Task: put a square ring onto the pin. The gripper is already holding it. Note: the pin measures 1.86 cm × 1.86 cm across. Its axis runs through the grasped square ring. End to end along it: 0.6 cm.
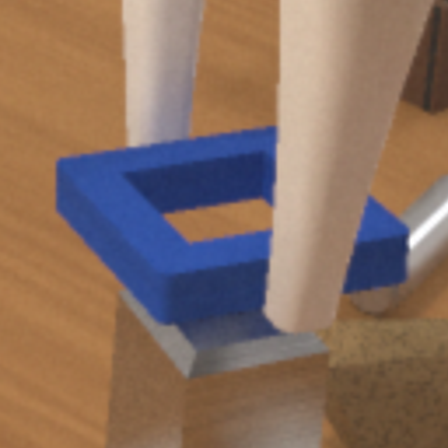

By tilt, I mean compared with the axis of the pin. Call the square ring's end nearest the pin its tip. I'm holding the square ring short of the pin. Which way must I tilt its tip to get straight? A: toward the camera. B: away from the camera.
B
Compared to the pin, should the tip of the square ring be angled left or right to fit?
Left.
